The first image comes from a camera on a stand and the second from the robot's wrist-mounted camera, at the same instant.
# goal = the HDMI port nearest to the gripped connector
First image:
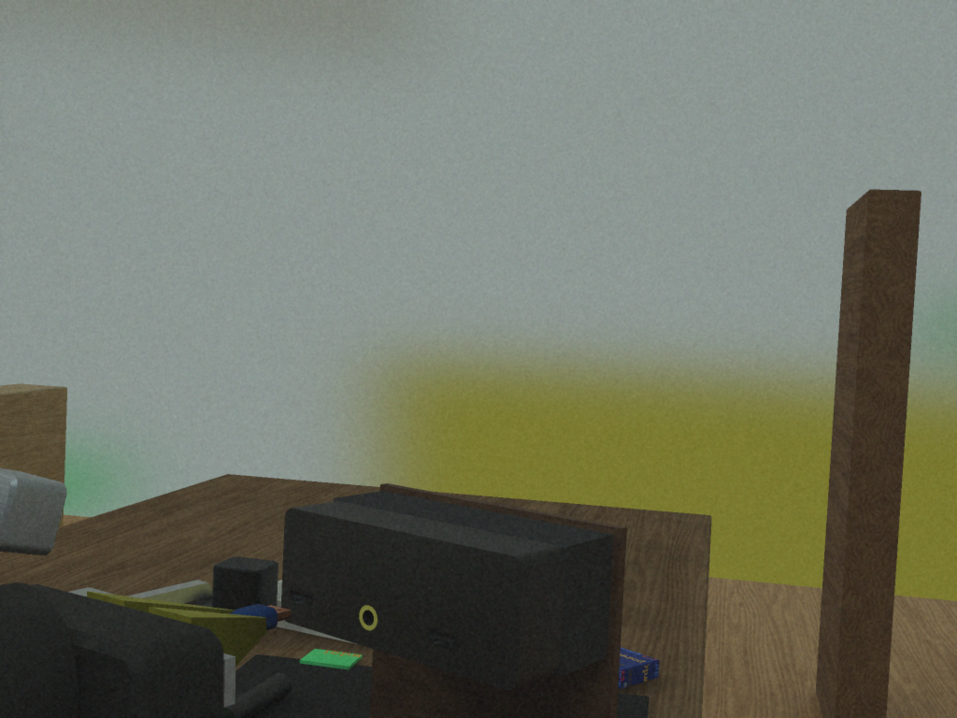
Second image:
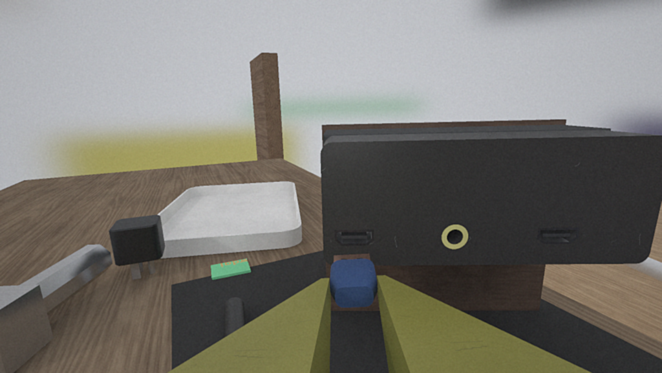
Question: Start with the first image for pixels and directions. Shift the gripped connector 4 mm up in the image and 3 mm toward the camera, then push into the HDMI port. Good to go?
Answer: No. Twist the gripped connector 3 degrees clockwise, as seen from its back end. Then make that move, and push it straight in.
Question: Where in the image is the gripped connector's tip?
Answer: (281, 612)
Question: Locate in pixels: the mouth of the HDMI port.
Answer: (301, 598)
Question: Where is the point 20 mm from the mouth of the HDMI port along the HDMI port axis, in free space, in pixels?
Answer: (268, 606)
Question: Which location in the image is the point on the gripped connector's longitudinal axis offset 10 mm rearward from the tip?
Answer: (264, 616)
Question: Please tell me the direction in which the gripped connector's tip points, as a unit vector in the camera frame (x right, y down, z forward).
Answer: [0.61, -0.01, 0.79]
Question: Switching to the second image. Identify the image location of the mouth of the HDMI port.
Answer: (354, 237)
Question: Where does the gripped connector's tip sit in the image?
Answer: (351, 259)
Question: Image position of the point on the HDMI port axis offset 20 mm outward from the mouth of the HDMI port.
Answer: (356, 258)
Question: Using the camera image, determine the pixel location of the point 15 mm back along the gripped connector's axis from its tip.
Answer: (353, 278)
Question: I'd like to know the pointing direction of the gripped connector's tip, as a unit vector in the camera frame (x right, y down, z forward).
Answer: [0.03, -0.24, 0.97]
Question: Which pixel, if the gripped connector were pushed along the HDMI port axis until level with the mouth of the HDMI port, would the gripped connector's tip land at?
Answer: (351, 247)
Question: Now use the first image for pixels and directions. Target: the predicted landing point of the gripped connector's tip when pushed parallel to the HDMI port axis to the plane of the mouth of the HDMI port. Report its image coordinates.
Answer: (298, 607)
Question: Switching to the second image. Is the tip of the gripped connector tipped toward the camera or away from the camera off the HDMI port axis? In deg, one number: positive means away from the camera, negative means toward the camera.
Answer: 0
